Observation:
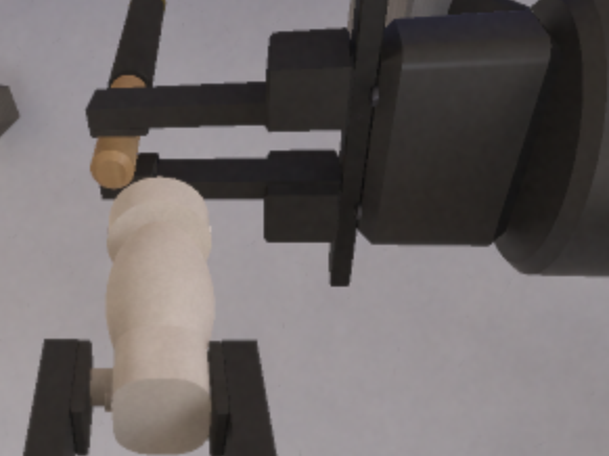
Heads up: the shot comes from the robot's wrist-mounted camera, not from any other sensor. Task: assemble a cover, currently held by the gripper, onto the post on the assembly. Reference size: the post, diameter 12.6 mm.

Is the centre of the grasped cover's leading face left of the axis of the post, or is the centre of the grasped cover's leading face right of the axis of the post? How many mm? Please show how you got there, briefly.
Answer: Leading end at [158, 219], post at [111, 173]
Gap along the axis ≈ 24.4 mm
Pushed straight on, it lands at [164, 168]
Its miss has a component of 51.1 px right
Scale that way ≈ 3.59 px/mm
Offset = 51.1 / 3.59 = 14.2 mm
Final answer: Right, 14.2 mm
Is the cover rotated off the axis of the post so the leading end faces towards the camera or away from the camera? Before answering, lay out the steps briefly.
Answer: If it were straight, the cover would be seen about 36° from end-on
It's seen about 34° from end-on
Its tail end leans 36 - 34 = 2° towards the camera, so its leading end points away from the camera
Final answer: Away
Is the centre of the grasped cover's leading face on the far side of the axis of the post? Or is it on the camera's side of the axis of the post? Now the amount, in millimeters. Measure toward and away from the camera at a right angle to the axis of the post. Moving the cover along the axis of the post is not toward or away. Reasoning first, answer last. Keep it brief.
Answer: Leading end at [158, 219], post at [111, 173]
Gap along the axis ≈ 24.4 mm
Pushed straight on, it lands at [164, 168]
Its miss has a component of 13.9 px towards the camera
Scale that way ≈ 3.11 px/mm
Offset = 13.9 / 3.11 = 4.5 mm
Final answer: Camera's side, 4.5 mm
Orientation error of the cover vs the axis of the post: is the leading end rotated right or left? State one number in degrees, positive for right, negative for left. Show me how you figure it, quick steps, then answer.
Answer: Leading end at [158, 219]
50 mm back along its center line: [160, 369]
If it were straight, that would be at [142, 373]
The difference has a component of 16.4 px right
At about 5.26 px/mm, that's 16.4 / 5.26 = 3.1 mm
Its tail end leans asin(3.1 / 50) = 4° that way, so its leading end points left
Final answer: -4
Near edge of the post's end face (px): [113, 160]
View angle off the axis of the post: 33 degrees
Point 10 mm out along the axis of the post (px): [107, 193]
